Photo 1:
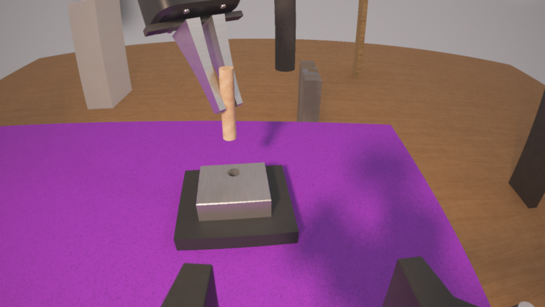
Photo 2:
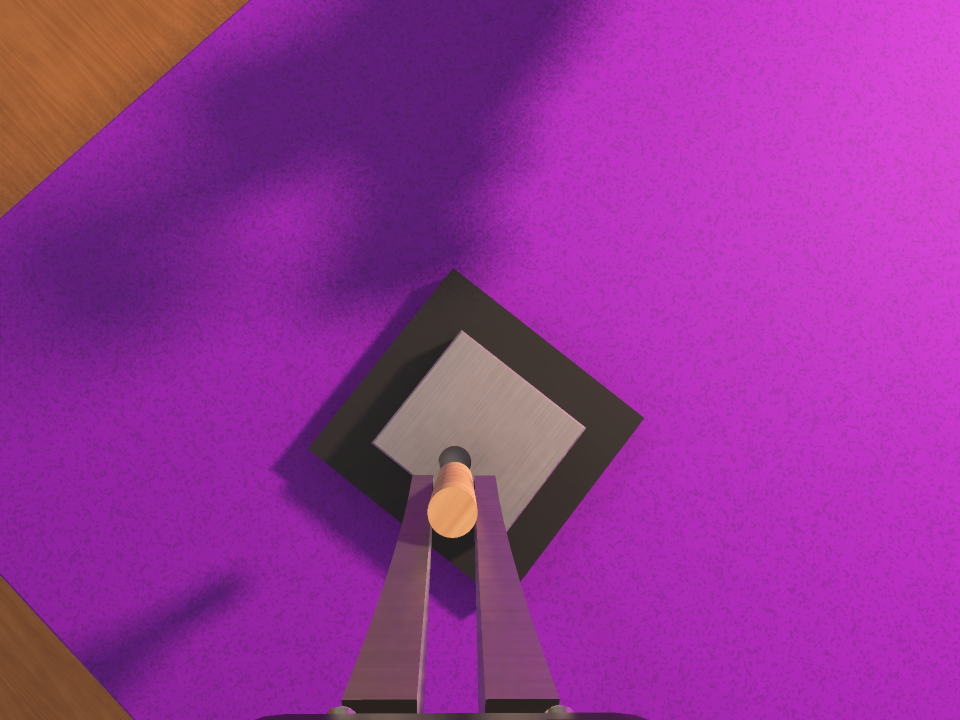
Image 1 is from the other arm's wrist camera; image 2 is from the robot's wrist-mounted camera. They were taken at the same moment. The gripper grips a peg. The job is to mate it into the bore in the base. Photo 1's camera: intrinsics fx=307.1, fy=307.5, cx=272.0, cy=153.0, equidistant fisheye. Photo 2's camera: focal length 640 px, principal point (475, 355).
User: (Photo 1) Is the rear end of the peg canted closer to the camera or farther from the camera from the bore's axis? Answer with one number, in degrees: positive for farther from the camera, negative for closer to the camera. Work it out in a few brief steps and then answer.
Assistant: If it were straight, the peg would be seen about 61° from end-on
It's seen about 61° from end-on
Its rear end leans 61 - 61 = 0°
Answer: 0

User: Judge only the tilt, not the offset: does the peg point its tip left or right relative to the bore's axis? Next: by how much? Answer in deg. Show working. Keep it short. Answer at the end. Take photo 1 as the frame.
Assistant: Tip at (229, 137)
50 mm back along its center line: (226, 81)
If it were straight, that would be at (226, 81)
The difference has a component of 0.4 px right
At about 1.29 px/mm, that's 0.4 / 1.29 = 0.3 mm
Its rear end leans asin(0.3 / 50) = 0° that way
Answer: 0°

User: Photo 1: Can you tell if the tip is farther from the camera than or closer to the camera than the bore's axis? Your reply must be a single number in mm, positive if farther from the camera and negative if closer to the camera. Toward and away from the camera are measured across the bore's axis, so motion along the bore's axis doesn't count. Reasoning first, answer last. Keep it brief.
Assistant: Tip at (229, 137), bore at (233, 172)
Gap along the axis ≈ 35.0 mm
Pushed straight in, it lands at (232, 171)
Its miss has a component of 1.2 px farther from the camera
Scale that way ≈ 0.65 px/mm
Offset = 1.2 / 0.65 = 1.8 mm
Answer: 1.8
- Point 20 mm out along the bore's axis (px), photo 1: (232, 153)
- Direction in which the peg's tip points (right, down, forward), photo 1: [-0.01, 0.85, 0.53]
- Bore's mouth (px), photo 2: (454, 462)
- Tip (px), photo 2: (454, 479)
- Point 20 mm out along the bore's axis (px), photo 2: (454, 467)
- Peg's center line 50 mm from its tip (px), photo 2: (453, 504)
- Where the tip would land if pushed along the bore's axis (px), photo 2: (454, 468)
